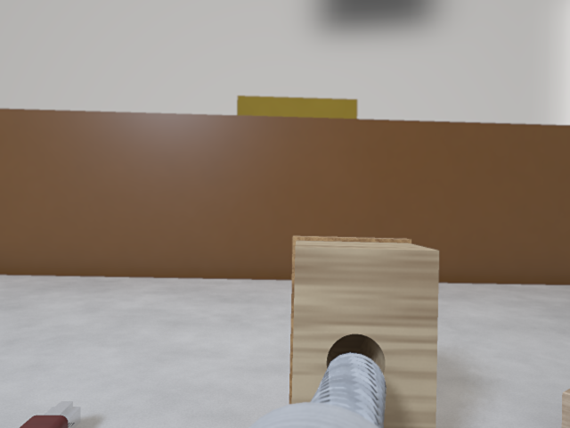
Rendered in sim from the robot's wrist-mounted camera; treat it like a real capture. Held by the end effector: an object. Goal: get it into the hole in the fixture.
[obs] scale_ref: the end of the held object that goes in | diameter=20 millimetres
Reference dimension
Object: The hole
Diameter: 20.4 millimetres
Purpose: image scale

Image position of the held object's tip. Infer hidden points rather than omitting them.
(355, 382)

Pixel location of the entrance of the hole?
(355, 363)

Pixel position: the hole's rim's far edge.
(365, 391)

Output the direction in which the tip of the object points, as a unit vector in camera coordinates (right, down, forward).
[0.26, 0.00, 0.97]

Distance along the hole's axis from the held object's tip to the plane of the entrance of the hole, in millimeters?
12 mm

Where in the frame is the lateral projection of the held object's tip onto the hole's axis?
(360, 376)

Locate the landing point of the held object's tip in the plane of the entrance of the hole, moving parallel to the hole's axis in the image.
(350, 369)

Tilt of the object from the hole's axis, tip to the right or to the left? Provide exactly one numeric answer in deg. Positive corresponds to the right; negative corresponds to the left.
+13

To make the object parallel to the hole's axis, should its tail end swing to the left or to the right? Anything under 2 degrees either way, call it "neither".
Right

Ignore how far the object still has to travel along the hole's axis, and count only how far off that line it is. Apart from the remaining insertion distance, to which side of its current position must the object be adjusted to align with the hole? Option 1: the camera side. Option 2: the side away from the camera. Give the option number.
1

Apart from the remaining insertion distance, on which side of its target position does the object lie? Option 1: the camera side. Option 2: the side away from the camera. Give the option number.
2
